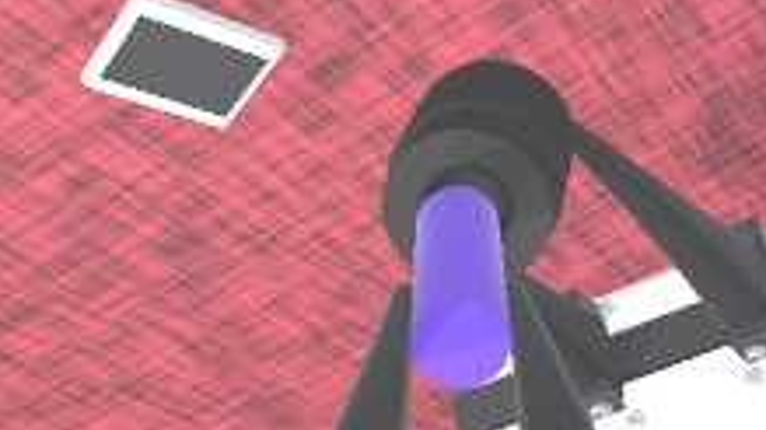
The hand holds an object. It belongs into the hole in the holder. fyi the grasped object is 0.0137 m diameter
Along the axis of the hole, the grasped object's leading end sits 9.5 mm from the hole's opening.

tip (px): [457, 224]
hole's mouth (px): [465, 211]
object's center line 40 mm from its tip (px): [460, 337]
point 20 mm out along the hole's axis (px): [447, 259]
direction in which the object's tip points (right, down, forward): [-0.04, -0.37, 0.93]
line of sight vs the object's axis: 23 degrees
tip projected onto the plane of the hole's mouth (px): [465, 202]
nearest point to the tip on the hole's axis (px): [457, 233]

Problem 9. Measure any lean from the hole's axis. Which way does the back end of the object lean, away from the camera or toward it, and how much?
Toward the camera, 3 degrees.

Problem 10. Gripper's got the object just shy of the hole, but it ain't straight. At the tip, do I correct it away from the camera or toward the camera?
Toward

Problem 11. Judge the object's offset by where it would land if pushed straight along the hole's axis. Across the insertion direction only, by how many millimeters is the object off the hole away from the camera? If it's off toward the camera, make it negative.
-2 mm

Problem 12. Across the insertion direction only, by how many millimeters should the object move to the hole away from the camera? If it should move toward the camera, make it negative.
+2 mm

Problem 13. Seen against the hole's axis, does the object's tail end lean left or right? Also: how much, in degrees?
right, 9 degrees

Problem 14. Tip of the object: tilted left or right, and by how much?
Left by 9°
